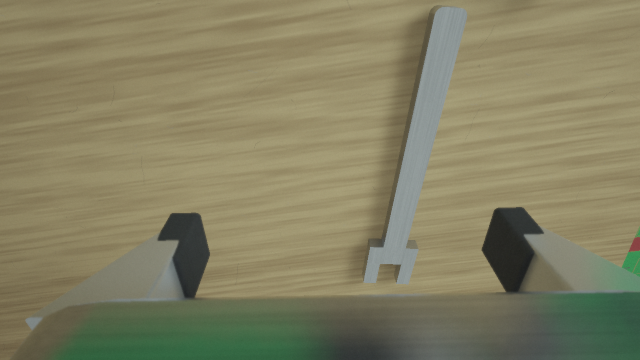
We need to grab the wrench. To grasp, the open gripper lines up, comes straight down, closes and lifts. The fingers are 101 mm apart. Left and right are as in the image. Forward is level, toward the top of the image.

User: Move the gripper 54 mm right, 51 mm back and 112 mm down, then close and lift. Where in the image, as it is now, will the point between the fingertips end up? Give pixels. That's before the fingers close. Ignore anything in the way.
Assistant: (406, 184)

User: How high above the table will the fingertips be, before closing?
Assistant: 6 mm

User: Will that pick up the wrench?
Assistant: Yes
